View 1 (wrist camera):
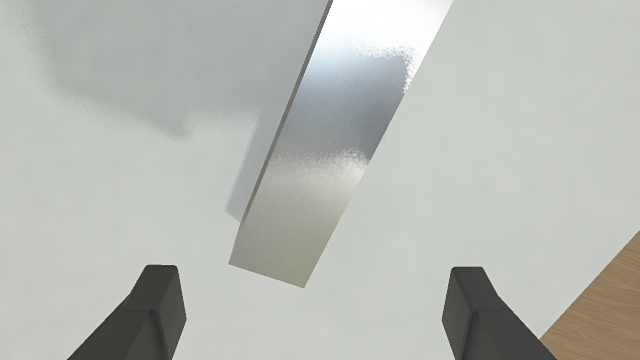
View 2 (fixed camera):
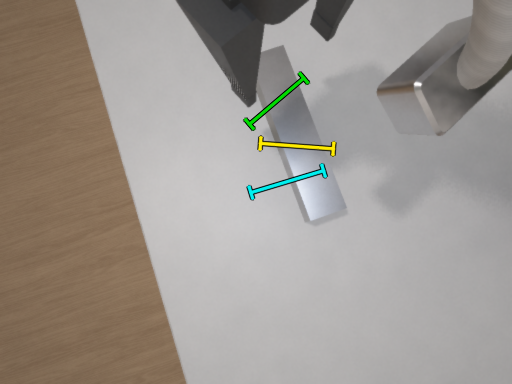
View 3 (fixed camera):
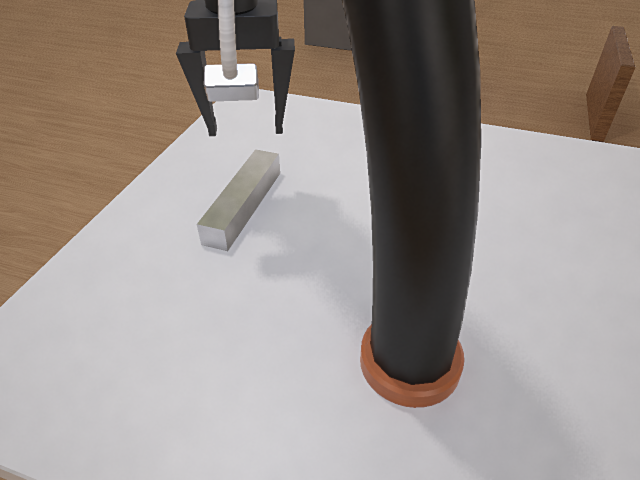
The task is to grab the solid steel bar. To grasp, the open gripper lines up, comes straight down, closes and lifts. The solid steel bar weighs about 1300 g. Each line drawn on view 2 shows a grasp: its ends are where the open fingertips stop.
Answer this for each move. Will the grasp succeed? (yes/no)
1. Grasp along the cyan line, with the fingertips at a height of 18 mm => no
